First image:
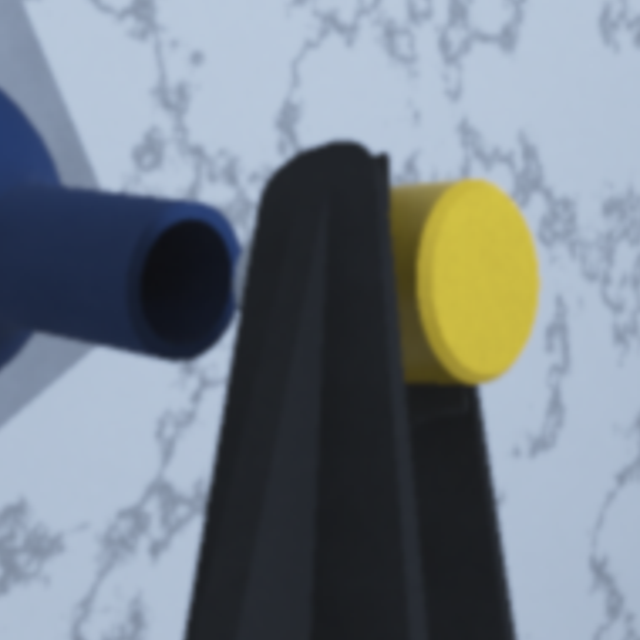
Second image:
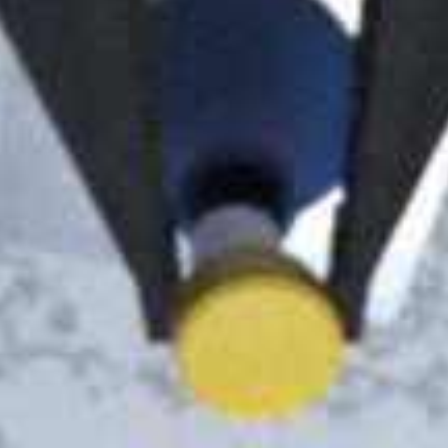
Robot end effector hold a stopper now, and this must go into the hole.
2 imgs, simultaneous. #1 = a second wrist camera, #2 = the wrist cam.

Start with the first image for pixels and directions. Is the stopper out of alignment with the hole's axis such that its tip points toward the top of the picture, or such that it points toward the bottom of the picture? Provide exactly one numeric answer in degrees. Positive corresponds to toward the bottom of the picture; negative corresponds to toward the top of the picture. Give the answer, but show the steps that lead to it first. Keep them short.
Tip at (276, 285)
20 mm back along its center line: (417, 282)
If it were straight, that would be at (420, 308)
The difference has a component of 25.3 px toward the top of the picture
At about 9.72 px/mm, that's 25.3 / 9.72 = 2.6 mm
Its rear end leans asin(2.6 / 20) = 7° that way, so its tip points toward the bottom of the picture
=> 7
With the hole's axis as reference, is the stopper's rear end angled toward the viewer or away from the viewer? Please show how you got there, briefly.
If it were straight, the stopper would be seen about 48° from end-on
It's seen about 46° from end-on
Its rear end leans 48 - 46 = 2° toward the viewer, so its tip points away from the viewer
=> Toward
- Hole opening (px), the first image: (187, 282)
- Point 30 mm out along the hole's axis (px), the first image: (390, 316)
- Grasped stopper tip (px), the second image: (234, 248)
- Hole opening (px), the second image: (236, 207)
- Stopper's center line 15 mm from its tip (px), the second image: (246, 299)
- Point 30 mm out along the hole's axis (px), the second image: (233, 287)
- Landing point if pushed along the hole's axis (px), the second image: (235, 217)
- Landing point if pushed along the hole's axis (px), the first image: (196, 272)
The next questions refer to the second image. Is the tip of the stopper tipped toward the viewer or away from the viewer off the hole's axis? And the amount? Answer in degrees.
4° toward
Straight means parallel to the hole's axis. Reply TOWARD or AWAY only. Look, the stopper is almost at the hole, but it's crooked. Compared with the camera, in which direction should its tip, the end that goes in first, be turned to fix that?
AWAY
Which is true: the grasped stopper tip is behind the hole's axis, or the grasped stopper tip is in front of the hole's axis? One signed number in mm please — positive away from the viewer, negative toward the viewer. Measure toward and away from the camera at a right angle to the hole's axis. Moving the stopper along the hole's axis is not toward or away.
1.7
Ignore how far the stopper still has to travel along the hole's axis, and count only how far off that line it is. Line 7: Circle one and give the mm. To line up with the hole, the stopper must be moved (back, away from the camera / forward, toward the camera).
Forward, toward the camera, 1.7 mm
